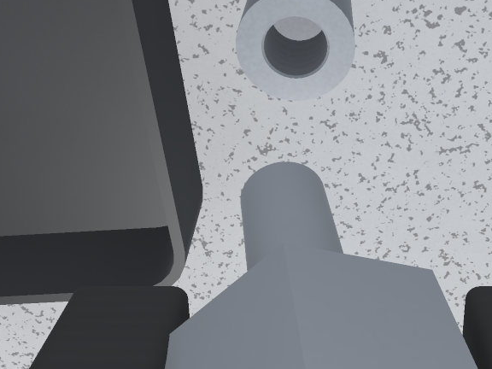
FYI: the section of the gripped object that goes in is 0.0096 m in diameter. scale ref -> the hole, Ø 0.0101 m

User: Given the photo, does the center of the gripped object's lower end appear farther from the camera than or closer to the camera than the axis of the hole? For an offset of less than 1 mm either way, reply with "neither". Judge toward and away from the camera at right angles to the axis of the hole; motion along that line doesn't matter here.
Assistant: farther
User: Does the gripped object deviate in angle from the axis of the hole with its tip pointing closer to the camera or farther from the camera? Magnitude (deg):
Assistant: farther, 2°
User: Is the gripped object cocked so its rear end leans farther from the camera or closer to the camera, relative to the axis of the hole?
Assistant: closer
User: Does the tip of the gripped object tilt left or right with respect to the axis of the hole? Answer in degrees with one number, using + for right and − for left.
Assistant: -9
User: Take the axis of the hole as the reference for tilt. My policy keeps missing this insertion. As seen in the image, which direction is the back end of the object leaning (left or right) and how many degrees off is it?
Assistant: Right, 9 degrees
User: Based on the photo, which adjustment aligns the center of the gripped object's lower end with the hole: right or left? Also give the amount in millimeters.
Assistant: left, 0.4 mm
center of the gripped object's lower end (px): (283,198)
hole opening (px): (295,47)
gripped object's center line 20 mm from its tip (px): (308,326)
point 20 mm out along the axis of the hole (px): (289,105)
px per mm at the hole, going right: 6.3
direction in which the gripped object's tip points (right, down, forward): [-0.16, -0.46, 0.87]
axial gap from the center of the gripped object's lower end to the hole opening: 36.9 mm
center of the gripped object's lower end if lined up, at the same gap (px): (282,175)
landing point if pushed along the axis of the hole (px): (296,65)
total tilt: 10°
